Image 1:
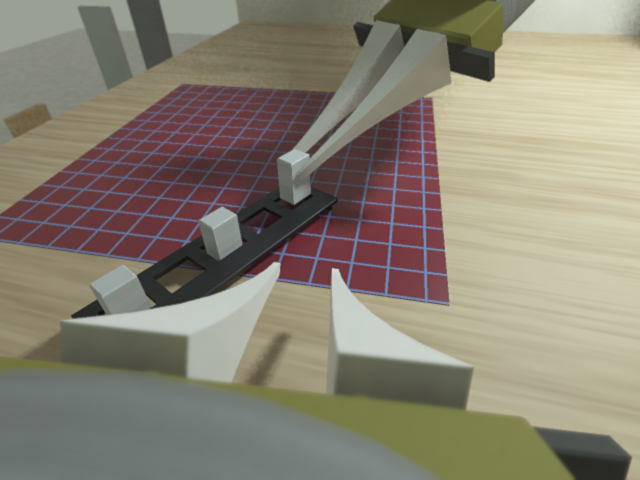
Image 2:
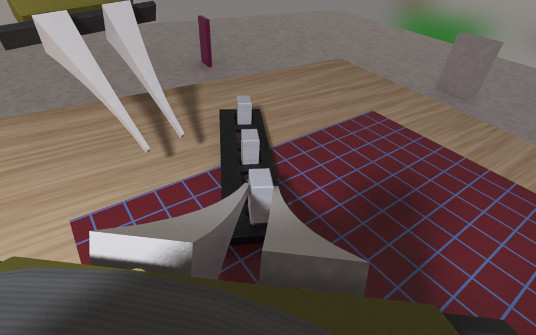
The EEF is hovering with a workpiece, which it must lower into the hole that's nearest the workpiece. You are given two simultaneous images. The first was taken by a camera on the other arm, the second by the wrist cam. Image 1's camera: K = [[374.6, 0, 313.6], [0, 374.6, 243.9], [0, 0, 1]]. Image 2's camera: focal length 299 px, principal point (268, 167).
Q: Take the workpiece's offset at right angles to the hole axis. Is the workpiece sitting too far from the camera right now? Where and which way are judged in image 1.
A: Yes
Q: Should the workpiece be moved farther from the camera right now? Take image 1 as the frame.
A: No
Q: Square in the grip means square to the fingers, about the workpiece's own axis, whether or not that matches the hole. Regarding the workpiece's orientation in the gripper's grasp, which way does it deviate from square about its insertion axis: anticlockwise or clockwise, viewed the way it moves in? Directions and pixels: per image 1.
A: Anticlockwise
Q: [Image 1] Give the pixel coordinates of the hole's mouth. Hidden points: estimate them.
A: (293, 198)
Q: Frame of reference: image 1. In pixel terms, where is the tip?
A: (295, 196)
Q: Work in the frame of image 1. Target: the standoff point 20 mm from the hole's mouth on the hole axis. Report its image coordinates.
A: (291, 173)
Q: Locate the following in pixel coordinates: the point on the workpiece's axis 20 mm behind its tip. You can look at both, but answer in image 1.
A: (294, 171)
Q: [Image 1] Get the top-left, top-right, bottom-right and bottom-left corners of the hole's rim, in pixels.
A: (272, 201), (294, 187), (314, 195), (292, 210)
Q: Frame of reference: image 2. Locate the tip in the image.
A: (258, 213)
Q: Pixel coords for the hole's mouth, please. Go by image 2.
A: (258, 211)
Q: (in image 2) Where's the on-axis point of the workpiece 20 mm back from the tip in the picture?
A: (260, 191)
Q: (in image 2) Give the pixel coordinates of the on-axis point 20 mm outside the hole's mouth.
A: (259, 189)
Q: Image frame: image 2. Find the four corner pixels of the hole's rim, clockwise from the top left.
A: (243, 199), (269, 198), (274, 223), (245, 225)
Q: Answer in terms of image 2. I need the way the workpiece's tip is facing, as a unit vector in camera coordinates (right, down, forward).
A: [-0.06, 0.78, 0.62]
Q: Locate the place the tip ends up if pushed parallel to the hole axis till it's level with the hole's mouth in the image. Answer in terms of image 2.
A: (258, 213)
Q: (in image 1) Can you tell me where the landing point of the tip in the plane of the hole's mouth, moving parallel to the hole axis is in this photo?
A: (295, 196)
